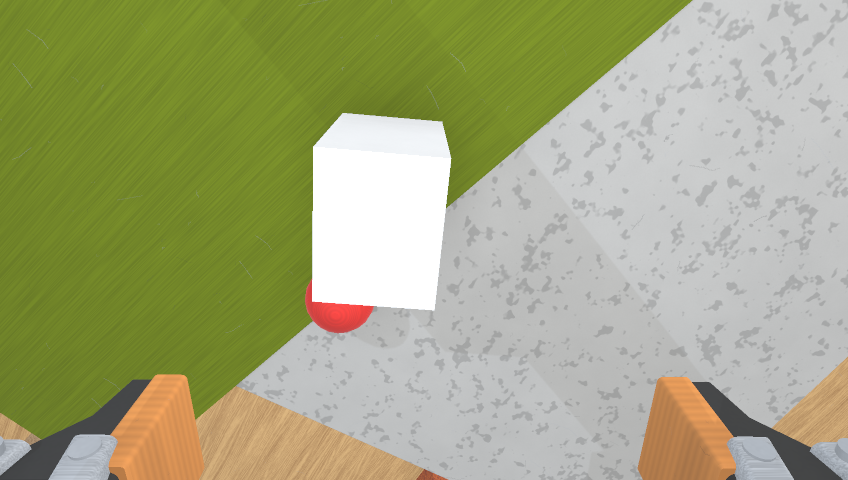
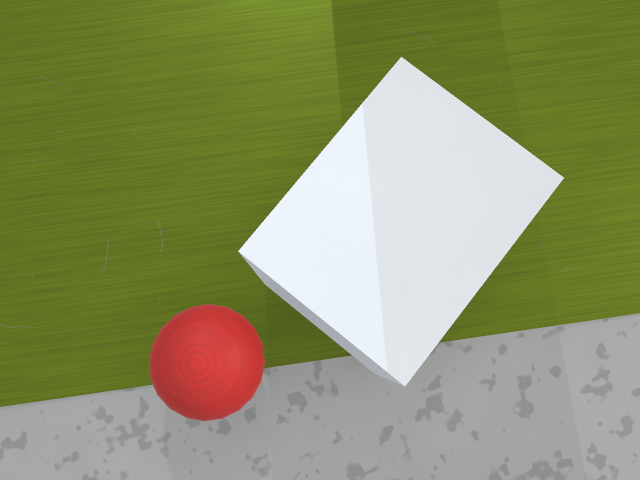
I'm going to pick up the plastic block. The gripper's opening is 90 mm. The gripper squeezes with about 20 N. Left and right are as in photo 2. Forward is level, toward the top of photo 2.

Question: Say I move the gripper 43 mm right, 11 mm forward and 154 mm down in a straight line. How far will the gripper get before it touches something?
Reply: About 137 mm
